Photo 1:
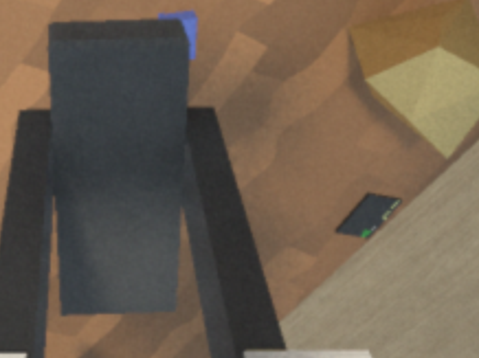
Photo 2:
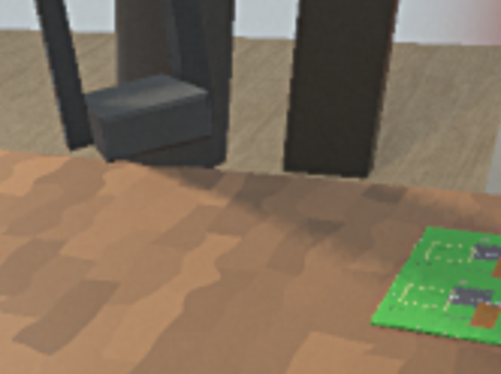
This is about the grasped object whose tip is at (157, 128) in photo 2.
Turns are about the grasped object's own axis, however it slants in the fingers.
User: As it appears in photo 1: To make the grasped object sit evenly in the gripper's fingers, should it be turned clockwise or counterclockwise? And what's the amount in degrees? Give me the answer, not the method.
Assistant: 2° clockwise
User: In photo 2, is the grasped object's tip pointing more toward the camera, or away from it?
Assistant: Toward
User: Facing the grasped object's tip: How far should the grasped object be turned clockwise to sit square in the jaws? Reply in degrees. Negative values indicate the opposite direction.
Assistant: -2
